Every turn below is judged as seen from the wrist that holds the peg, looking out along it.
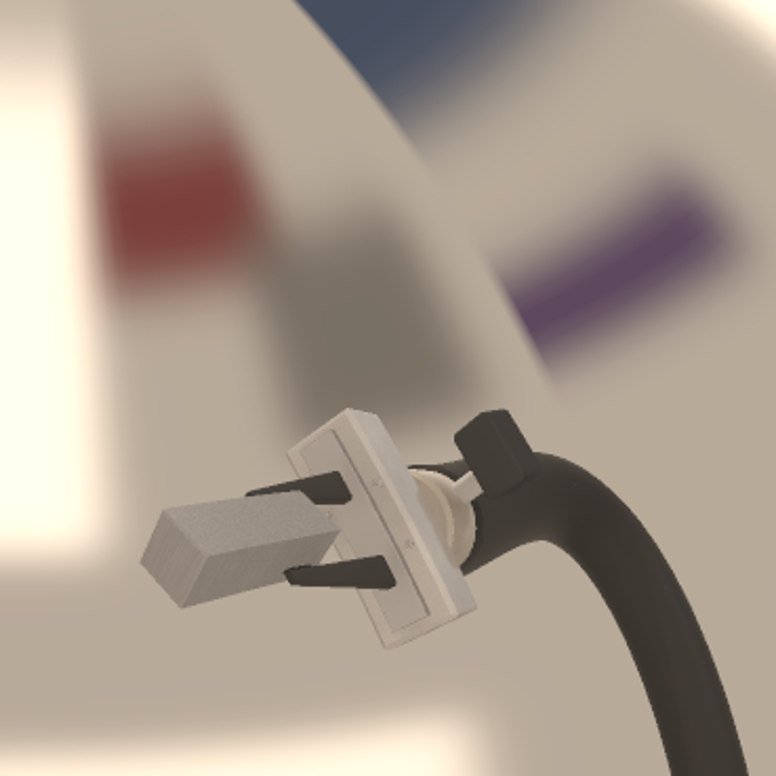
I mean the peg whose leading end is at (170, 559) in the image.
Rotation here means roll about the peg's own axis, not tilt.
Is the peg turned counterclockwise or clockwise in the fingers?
clockwise

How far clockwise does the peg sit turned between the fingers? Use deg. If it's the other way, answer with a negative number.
21
